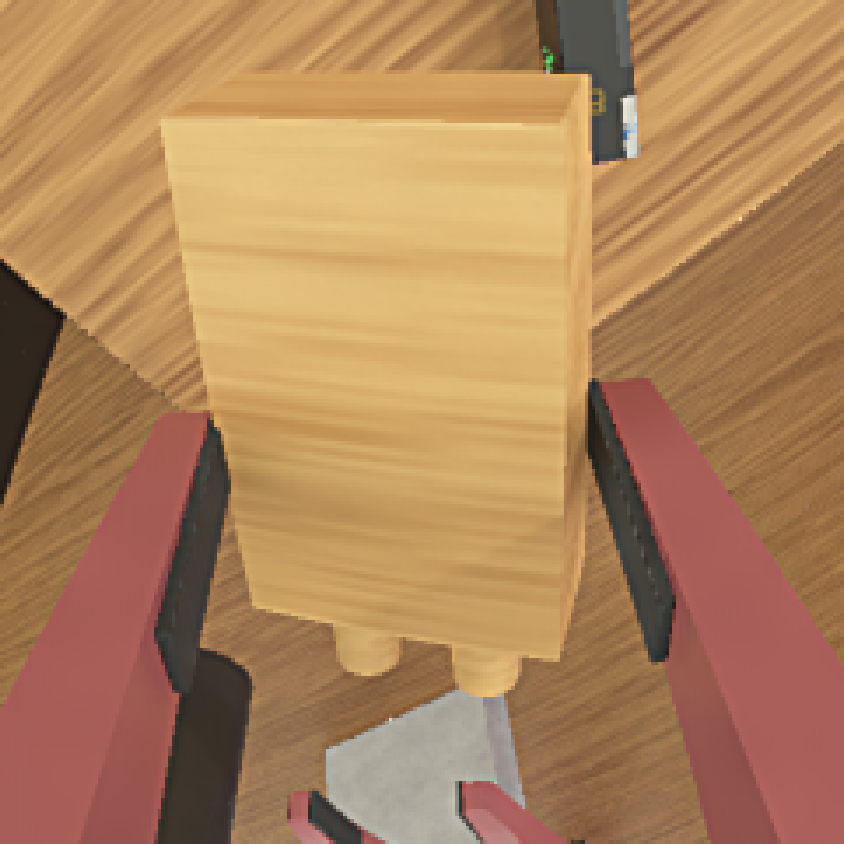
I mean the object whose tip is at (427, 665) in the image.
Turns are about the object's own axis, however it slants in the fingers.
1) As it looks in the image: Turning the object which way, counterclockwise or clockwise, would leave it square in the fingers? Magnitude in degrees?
counterclockwise, 18.8°

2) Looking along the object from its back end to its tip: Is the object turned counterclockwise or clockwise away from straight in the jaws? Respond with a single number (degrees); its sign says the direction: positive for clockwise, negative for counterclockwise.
+18.8

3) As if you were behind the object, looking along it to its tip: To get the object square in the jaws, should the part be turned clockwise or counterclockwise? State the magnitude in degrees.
counterclockwise, 18.8°
